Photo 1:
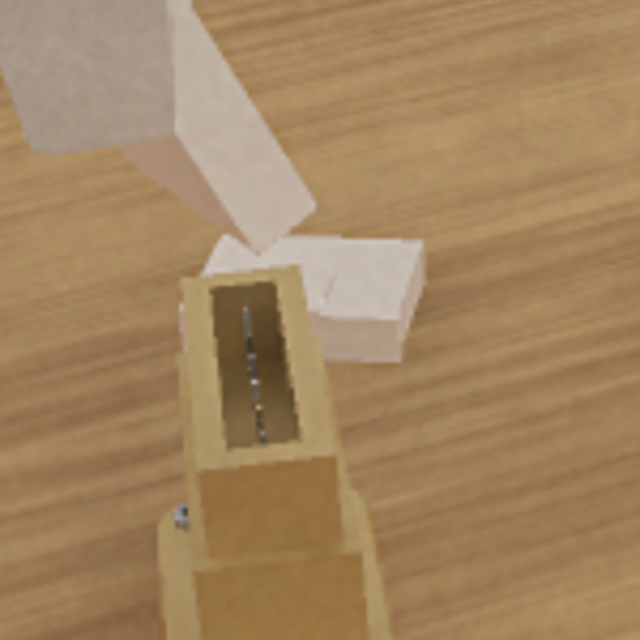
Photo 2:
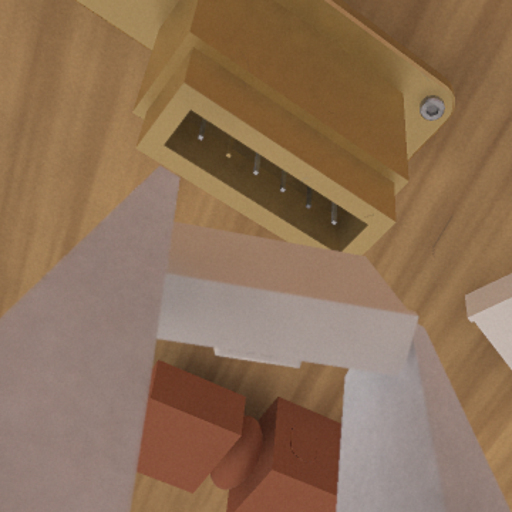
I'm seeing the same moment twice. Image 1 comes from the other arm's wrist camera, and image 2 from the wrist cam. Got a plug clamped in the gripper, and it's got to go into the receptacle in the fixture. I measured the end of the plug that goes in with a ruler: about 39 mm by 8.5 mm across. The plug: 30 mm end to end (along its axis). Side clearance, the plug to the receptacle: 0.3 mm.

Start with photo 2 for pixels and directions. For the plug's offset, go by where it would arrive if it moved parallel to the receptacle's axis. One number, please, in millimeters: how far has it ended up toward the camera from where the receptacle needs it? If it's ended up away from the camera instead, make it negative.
+4 mm
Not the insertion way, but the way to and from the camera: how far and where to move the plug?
4 mm farther from the camera
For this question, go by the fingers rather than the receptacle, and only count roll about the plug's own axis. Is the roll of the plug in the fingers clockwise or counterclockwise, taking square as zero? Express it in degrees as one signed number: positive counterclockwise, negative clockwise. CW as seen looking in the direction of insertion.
22
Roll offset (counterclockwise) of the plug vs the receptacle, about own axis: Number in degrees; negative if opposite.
22
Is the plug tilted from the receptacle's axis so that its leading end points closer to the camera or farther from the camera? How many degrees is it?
farther, 23 degrees
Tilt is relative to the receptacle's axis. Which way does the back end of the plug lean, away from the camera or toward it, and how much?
Toward the camera, 23 degrees.
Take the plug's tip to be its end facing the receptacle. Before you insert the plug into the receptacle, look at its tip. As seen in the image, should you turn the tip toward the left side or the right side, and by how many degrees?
The right side, 8 degrees
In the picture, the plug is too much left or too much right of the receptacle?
Too much left
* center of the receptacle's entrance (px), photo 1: (252, 359)
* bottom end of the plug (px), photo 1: (217, 184)
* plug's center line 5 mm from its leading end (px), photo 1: (196, 151)
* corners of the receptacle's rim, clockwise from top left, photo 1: (209, 287), (275, 280), (302, 441), (226, 449)
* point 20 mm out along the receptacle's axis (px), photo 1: (237, 217)
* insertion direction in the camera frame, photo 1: [0.09, 0.83, 0.55]
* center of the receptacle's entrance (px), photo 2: (268, 186)
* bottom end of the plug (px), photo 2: (243, 260)
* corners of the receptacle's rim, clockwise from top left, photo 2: (190, 109), (368, 224), (338, 254), (163, 145)
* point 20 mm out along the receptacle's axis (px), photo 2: (261, 253)
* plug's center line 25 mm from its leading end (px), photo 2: (262, 311)
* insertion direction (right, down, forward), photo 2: [0.05, -0.69, 0.73]
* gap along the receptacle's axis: 27 mm
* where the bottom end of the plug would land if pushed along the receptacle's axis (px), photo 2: (255, 167)
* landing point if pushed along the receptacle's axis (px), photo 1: (240, 377)
